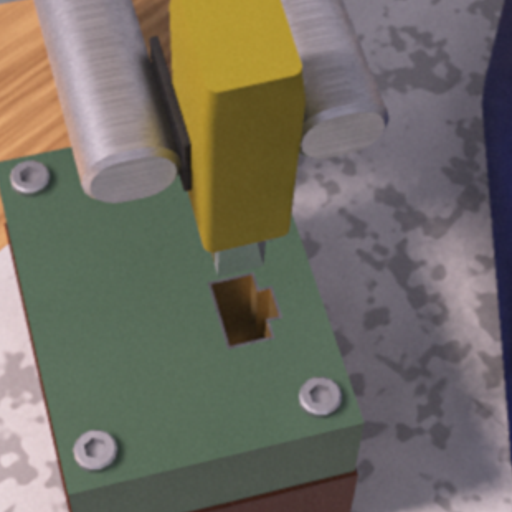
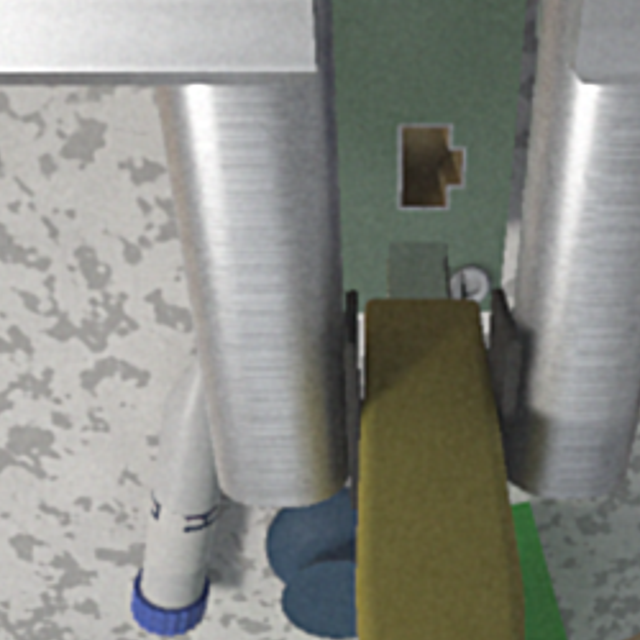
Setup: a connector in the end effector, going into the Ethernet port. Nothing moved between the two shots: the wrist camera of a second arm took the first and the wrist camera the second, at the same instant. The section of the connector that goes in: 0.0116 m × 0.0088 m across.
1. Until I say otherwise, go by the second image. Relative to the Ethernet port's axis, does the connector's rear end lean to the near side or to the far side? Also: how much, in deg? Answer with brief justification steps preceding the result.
If it were straight, the connector would be seen about 26° from end-on
It's seen about 34° from end-on
Its rear end leans 34 - 26 = 8° to the far side, so its tip points to the near side
Answer: 8 deg to the far side
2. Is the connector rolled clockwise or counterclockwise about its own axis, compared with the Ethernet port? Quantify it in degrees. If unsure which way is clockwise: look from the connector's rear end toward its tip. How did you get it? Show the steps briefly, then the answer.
Across its tip, its midline runs from (379, 282) to (452, 282)
Matched to the Ethernet port, that would run from (379, 282) to (452, 282)
So it's rolled about 0°
Answer: 0 deg
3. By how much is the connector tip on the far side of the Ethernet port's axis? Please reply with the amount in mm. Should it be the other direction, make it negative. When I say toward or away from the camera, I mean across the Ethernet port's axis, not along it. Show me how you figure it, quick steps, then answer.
The second image: tip at (416, 282), Ethernet port at (424, 168)
The first image: tip at (230, 235), Ethernet port at (240, 310)
Let g be the gap along the axis, d the offset away from the second image's camera, and s the offset to the right in the second image
s ≈ -3.9 mm
In the second image it looks 12.6 mm out along the axis: 0.31 g + 0.95 d + 0.05 s = 12.6
In the first image it looks 10.5 mm out along the axis: 0.5 g - 0.77 d + 0.4 s = 10.5
Solving: g = 29.9 mm, d = 3.7 mm
Answer: 3.7
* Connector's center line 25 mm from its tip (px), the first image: (233, 153)
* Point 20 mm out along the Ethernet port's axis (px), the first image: (242, 243)
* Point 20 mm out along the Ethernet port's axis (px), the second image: (435, 217)
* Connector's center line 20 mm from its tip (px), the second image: (421, 392)
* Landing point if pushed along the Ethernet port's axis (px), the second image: (403, 196)
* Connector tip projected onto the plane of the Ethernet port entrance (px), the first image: (229, 337)
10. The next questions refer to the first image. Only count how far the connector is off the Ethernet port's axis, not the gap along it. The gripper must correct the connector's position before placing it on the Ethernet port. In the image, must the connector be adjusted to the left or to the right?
To the right
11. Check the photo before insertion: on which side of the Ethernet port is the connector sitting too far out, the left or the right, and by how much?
The left, 1.8 mm
